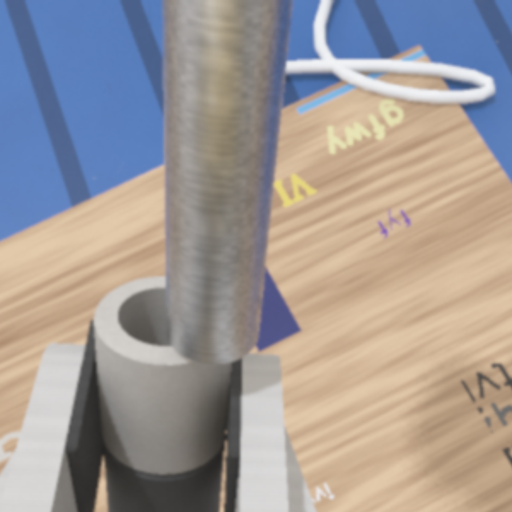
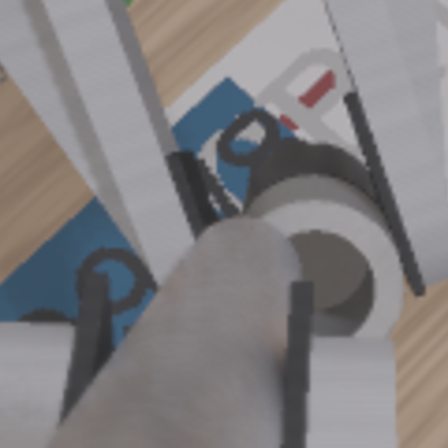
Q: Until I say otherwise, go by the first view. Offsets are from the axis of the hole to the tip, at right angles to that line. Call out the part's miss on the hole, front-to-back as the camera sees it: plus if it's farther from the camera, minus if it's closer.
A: -4 mm
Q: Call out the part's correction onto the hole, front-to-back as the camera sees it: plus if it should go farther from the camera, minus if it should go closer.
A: +4 mm
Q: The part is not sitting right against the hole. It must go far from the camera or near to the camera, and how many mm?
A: Far from the camera, by 4 mm.
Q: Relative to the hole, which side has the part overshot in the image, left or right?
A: Right
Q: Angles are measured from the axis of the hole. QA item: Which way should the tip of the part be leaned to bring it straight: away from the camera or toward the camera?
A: The tip should be leaned 4° toward the camera.
